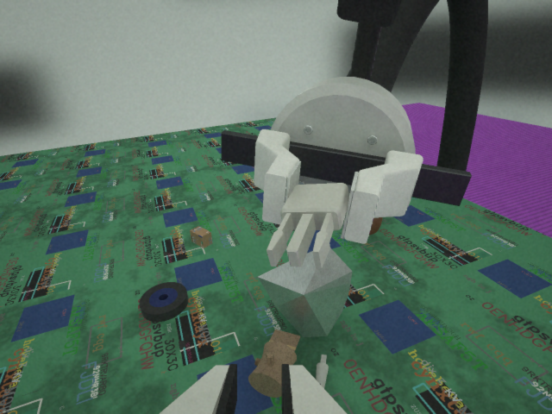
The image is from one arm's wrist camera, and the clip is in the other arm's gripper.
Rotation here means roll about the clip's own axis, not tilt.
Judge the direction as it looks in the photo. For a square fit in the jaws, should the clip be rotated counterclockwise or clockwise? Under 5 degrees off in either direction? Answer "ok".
Clockwise
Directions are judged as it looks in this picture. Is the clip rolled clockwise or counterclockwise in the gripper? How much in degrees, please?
Counterclockwise, 16 degrees
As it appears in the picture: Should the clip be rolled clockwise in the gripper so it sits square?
Yes
